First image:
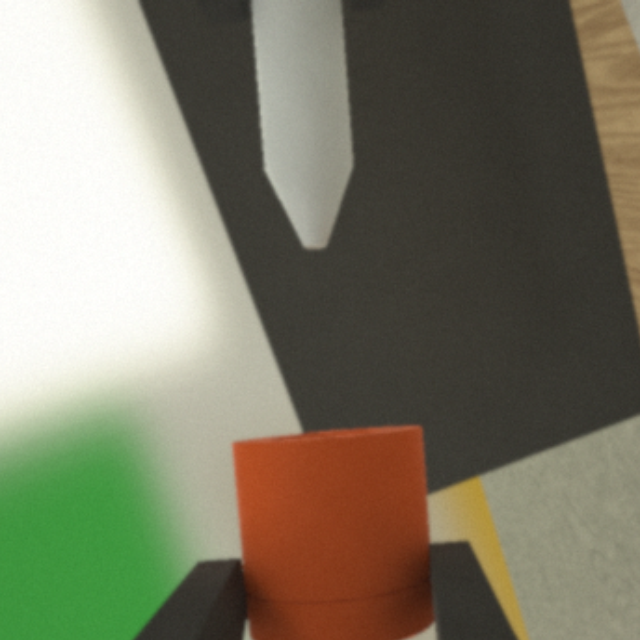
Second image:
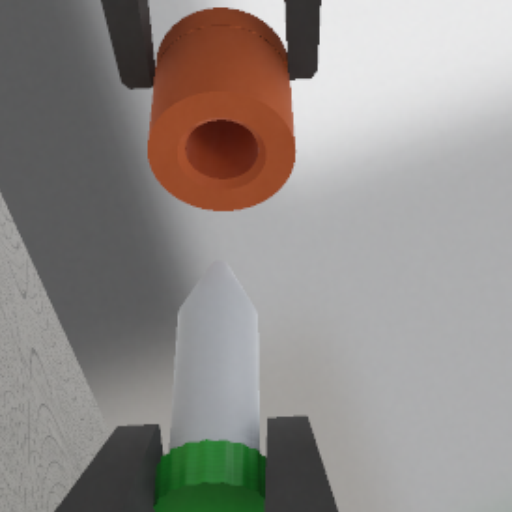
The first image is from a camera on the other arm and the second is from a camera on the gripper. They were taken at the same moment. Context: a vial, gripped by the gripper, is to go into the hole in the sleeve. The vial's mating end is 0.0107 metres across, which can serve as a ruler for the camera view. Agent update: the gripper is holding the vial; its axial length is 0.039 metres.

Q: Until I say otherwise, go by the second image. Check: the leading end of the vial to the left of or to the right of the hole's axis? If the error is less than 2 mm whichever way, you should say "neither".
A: neither

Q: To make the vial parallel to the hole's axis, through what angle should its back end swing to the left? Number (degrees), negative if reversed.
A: 0

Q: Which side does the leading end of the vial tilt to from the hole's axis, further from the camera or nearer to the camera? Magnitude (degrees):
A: 0 degrees

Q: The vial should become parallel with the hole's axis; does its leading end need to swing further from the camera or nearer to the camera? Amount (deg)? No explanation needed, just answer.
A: 0 degrees

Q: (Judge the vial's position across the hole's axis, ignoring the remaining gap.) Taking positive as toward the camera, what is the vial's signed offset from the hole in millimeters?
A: -1.5 mm

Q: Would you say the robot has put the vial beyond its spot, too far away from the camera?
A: Yes
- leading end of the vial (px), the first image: (315, 246)
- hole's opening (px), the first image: (327, 434)
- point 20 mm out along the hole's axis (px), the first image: (313, 271)
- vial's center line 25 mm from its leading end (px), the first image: (299, 39)
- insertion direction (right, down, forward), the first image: [0.08, 1.00, 0.06]
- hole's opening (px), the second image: (221, 155)
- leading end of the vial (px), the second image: (219, 267)
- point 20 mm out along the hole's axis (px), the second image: (220, 243)
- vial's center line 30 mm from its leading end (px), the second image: (214, 446)
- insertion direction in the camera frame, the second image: [-0.04, -0.77, 0.63]
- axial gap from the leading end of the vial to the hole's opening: 23.2 mm
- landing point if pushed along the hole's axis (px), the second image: (220, 162)
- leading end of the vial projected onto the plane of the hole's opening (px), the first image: (331, 433)

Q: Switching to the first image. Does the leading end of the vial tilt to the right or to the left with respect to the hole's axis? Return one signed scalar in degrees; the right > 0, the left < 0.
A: 0
